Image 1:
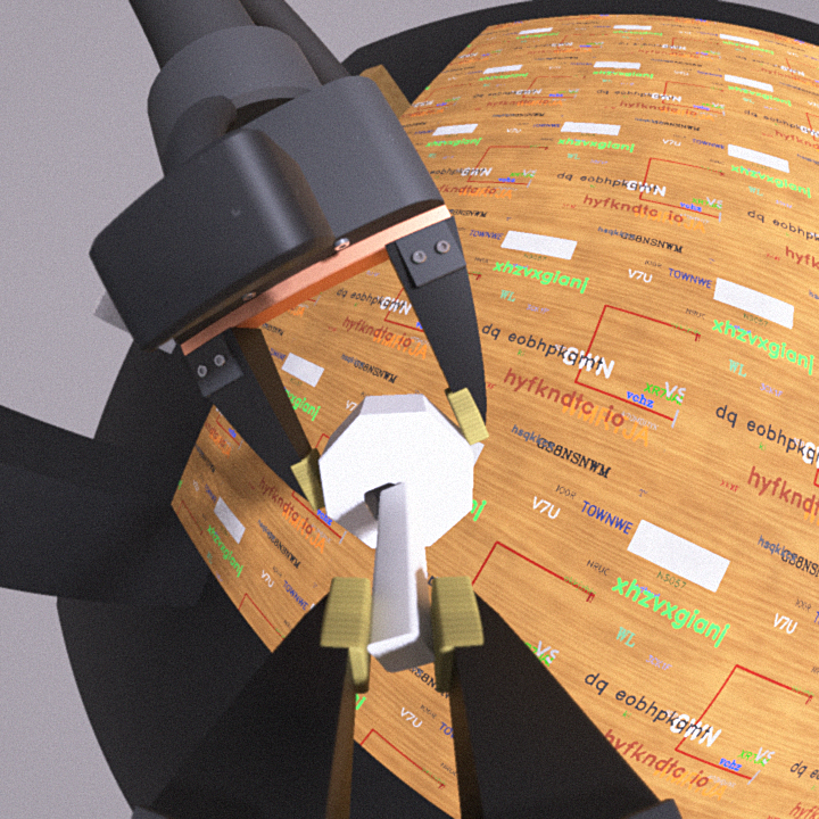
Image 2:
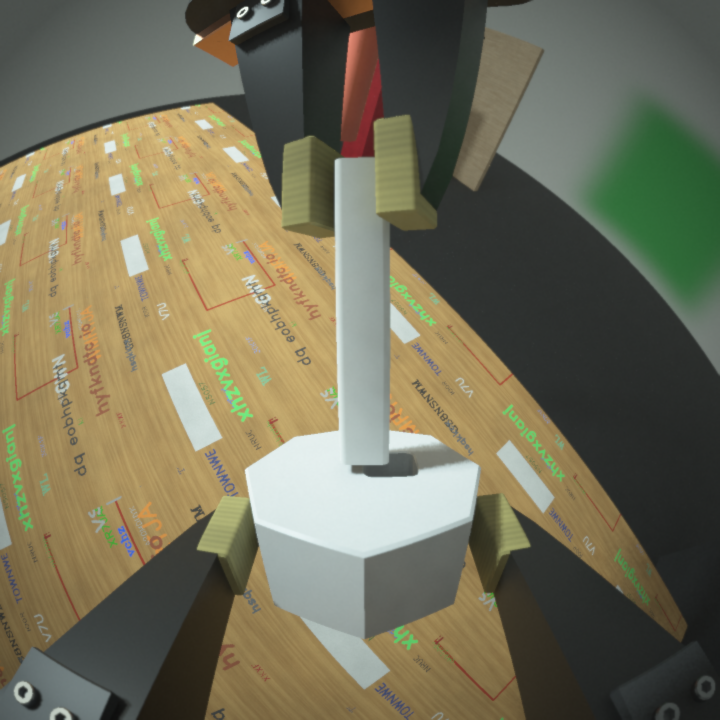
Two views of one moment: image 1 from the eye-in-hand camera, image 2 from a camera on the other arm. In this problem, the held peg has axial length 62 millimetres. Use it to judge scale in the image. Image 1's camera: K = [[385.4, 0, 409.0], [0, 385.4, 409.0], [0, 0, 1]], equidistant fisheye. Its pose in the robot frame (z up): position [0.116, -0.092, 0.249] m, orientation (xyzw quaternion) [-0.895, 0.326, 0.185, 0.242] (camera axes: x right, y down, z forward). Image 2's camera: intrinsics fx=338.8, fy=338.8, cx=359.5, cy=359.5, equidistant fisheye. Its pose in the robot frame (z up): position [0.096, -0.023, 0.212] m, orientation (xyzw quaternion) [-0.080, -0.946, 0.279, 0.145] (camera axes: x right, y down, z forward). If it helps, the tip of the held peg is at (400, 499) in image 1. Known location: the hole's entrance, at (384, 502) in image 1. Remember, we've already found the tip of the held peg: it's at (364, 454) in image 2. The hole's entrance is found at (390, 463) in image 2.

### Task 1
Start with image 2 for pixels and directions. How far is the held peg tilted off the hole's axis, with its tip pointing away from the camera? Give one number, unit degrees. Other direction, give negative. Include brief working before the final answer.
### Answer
Tip at (364, 454)
50 mm back along its center line: (362, 221)
If it were straight, that would be at (362, 221)
The difference has a component of 0.0 px nearer to the camera
At about 1.1 px/mm, that's 0.0 / 1.1 = 0.0 mm
Its tail end leans asin(0.0 / 50) = 0° that way
=> 0

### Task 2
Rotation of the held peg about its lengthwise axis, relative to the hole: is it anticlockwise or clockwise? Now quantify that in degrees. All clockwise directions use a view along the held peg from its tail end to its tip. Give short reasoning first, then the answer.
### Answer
Across its tip, its midline runs from (341, 453) to (387, 453)
Matched to the hole, that would run from (341, 454) to (387, 453)
So it's rolled about 1° clockwise
=> 1 degree clockwise

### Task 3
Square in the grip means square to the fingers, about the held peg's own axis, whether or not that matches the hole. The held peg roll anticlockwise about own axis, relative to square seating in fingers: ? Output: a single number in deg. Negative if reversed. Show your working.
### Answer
Across its tip, its midline runs from (341, 453) to (387, 453)
Square in the fingers, that would run from (344, 449) to (386, 458)
So it's rolled about 24° anticlockwise
=> 24
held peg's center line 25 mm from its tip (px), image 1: (400, 544)
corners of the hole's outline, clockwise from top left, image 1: (360, 494), (392, 481), (408, 509), (376, 521)
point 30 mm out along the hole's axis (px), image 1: (380, 557)
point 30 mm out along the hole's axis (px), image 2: (392, 330)
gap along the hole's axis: 2.6 mm
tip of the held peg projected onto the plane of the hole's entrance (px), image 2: (364, 464)
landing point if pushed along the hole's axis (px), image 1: (400, 495)
